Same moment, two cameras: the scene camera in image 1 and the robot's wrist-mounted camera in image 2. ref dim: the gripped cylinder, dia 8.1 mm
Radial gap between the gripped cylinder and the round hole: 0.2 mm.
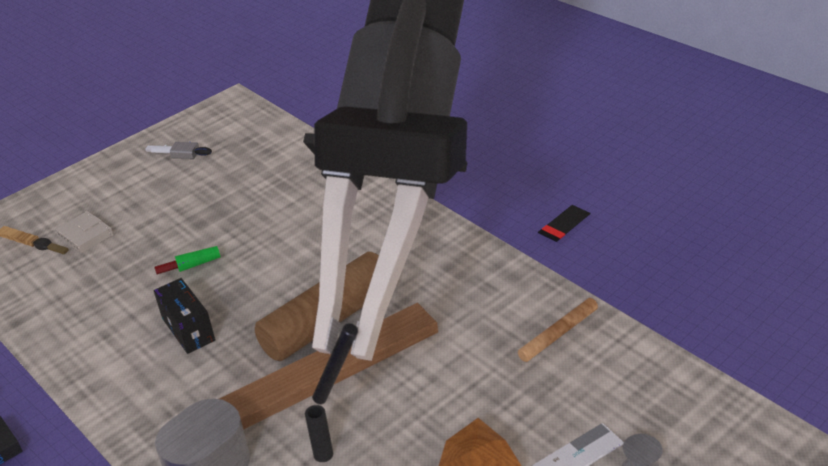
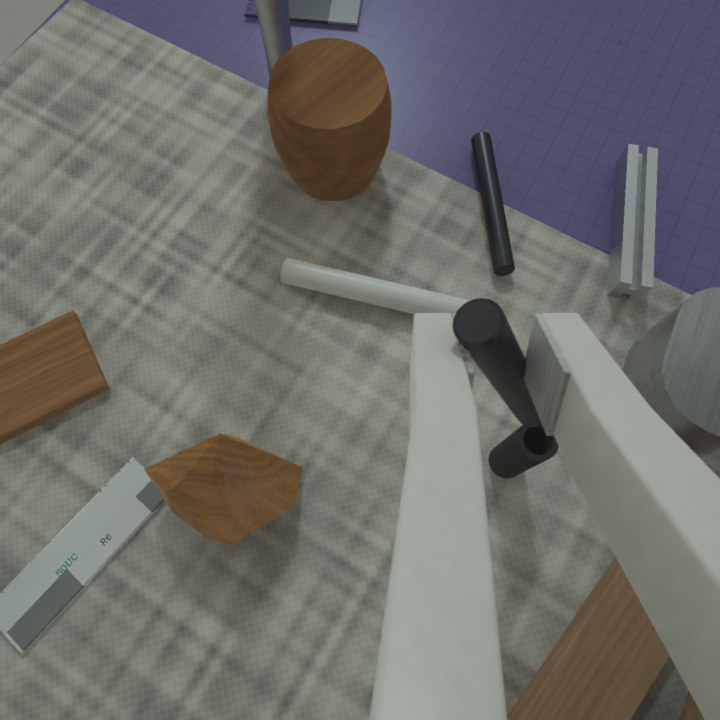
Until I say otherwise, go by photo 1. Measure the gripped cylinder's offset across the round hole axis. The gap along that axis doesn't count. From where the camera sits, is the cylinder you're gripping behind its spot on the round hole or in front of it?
In front

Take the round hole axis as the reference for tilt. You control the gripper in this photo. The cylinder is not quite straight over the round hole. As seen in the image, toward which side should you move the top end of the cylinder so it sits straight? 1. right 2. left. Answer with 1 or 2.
2

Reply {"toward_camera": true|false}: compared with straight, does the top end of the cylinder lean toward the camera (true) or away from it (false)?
{"toward_camera": true}

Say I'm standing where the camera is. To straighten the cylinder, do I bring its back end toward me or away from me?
Away

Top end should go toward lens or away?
away

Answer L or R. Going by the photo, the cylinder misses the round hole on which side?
R

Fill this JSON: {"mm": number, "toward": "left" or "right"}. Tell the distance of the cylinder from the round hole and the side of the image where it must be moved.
{"mm": 3.8, "toward": "left"}

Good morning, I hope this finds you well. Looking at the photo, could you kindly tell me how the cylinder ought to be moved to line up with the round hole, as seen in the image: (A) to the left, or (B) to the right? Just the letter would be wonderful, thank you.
A
